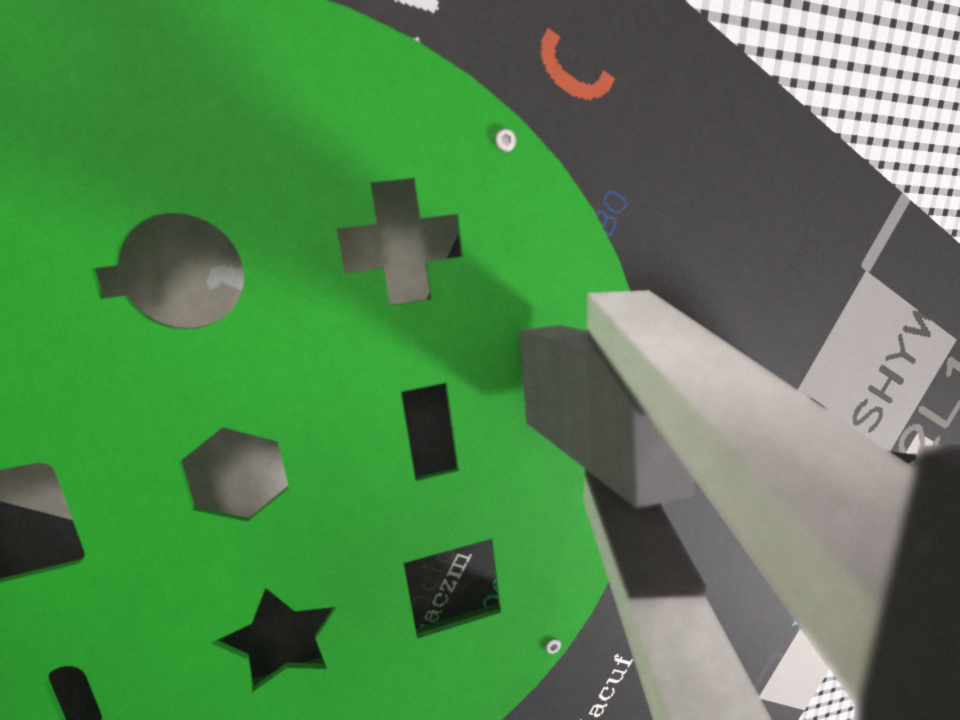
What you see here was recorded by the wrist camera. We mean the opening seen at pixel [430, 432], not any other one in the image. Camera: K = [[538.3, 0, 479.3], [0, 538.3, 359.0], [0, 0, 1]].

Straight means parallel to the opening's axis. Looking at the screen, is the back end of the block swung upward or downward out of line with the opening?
upward
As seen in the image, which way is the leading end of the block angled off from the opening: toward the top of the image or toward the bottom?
bottom
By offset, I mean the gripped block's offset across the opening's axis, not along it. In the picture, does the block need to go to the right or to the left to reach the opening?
It needs to go to the left.
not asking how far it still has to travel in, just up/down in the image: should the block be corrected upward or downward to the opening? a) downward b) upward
a
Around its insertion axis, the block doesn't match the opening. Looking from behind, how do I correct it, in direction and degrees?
Counter-clockwise by 3°
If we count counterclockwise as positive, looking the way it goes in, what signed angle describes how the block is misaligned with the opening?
-3°
